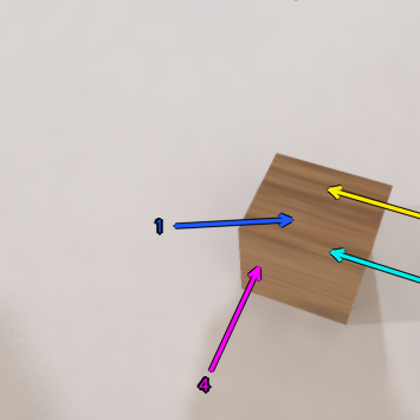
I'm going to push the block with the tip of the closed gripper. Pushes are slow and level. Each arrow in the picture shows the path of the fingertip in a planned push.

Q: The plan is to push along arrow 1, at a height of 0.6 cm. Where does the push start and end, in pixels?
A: From (175, 226) to (290, 219)

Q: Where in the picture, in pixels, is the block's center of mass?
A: (312, 240)

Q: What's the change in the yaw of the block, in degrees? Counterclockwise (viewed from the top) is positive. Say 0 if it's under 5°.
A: -19
